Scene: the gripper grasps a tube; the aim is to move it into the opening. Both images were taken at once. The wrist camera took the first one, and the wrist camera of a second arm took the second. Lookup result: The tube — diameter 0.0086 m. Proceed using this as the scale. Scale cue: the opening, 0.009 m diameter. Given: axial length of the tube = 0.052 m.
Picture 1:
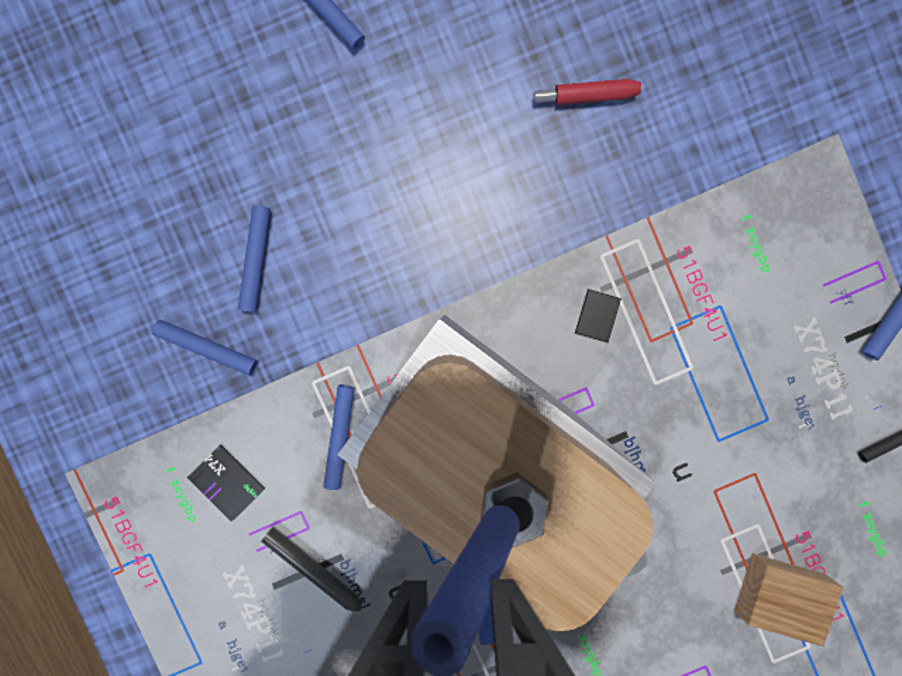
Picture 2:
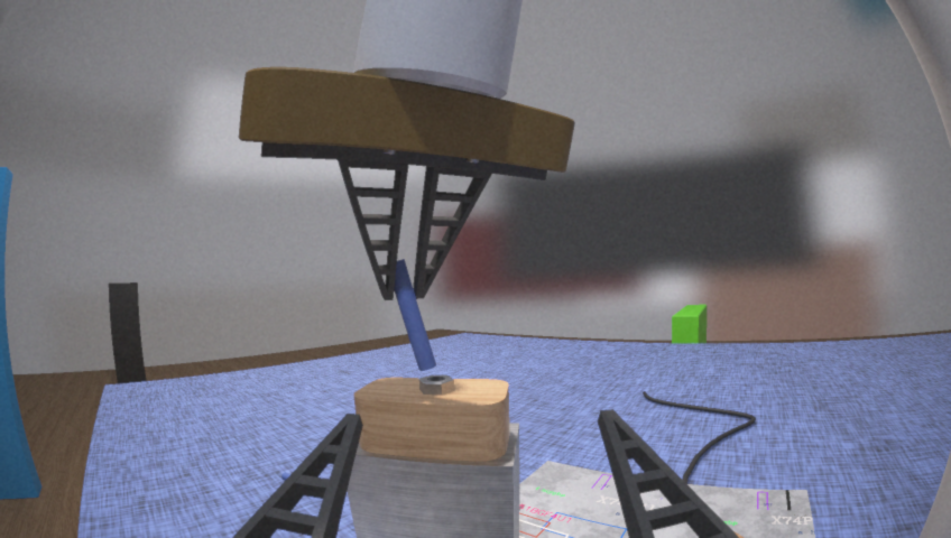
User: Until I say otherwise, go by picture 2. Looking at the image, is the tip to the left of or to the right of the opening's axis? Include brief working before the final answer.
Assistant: Tip at (427, 367), opening at (436, 378)
Gap along the axis ≈ 6.2 mm
Pushed straight in, it lands at (428, 379)
Its miss has a component of 7.8 px to the left
Scale that way ≈ 2.1 px/mm
Offset = 7.8 / 2.1 = 3.7 mm
Final answer: Left
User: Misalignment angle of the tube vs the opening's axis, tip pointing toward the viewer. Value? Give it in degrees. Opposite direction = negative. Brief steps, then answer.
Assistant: If it were straight, the tube would be seen about 77° from end-on
It's seen about 73° from end-on
Its back end leans 77 - 73 = 4° toward the viewer, so its tip points away from the viewer
Final answer: -4
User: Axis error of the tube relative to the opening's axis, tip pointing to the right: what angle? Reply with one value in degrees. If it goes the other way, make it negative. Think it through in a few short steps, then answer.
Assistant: Tip at (427, 367)
30 mm back along its center line: (408, 306)
If it were straight, that would be at (424, 303)
The difference has a component of 15.8 px to the left
At about 2.17 px/mm, that's 15.8 / 2.17 = 7.3 mm
Its back end leans asin(7.3 / 30) = 14° that way, so its tip points to the right
Final answer: 14
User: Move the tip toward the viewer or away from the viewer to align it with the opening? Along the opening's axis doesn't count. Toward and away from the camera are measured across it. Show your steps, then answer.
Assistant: Picture 2: tip at (427, 367), opening at (436, 378)
Picture 1: tip at (500, 523), opening at (515, 514)
Let g be the gap along the axis, d the offset away from picture 2's camera, and s the offset to the right in picture 2
s ≈ -3.7 mm
In picture 2 it looks 5.7 mm out along the axis: 0.97 g + 0.26 d = 5.7
In picture 1 it looks 1.1 mm out along the axis: 0.35 g - 0.74 d + 0.57 s = 1.1
Solving: g = 6.2 mm, d = -1.4 mm
Final answer: Away
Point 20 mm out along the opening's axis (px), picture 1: (525, 549)
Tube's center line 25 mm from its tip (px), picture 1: (477, 570)
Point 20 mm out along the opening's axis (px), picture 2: (434, 337)
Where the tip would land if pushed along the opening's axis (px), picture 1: (498, 514)
